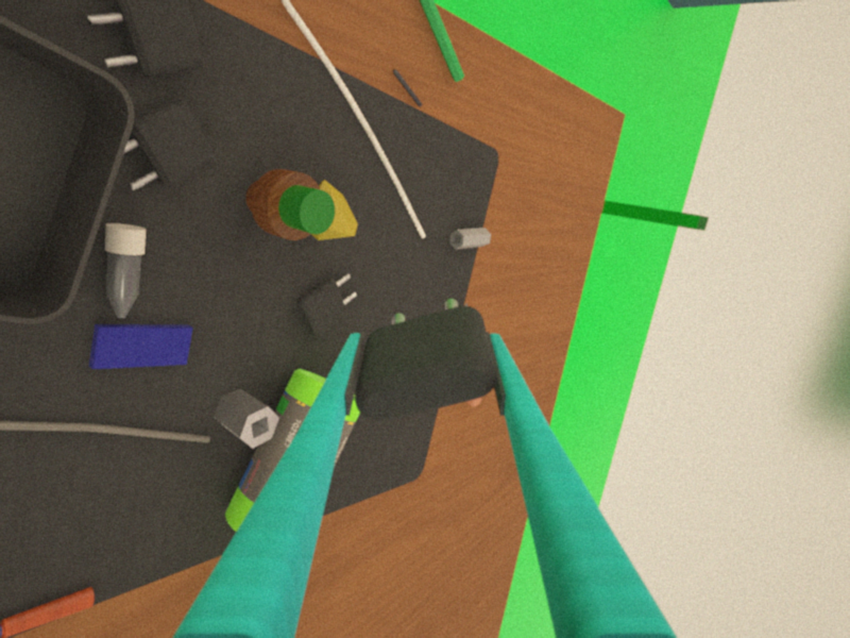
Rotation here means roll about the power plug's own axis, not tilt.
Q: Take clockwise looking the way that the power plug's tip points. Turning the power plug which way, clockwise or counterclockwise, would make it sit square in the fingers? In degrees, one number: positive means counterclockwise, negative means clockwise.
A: -16.9
